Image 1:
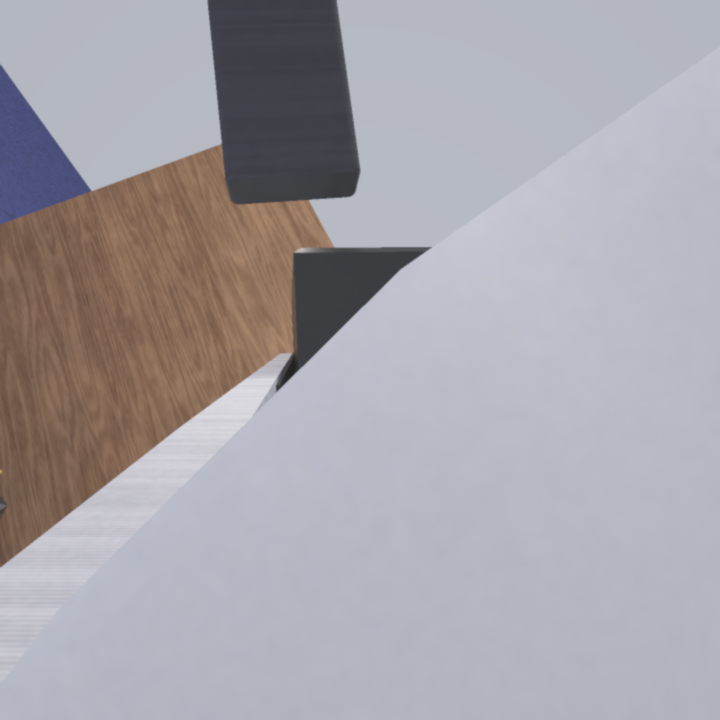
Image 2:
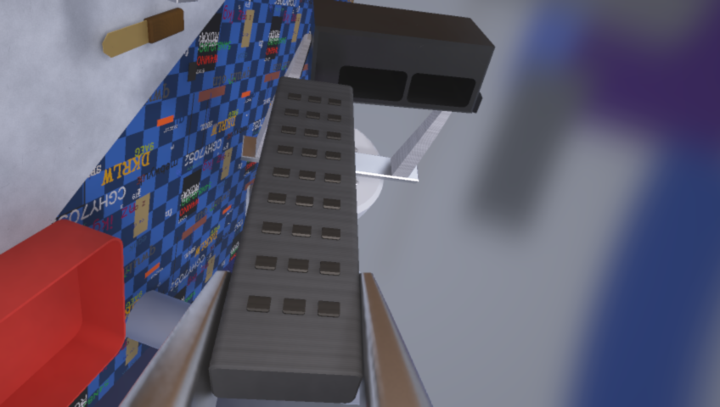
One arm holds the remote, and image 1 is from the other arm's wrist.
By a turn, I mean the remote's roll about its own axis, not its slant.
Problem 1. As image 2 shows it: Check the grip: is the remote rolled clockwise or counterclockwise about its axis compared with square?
clockwise
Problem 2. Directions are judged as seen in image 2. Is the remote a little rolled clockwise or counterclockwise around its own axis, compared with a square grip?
clockwise
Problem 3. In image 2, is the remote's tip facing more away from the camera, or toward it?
away
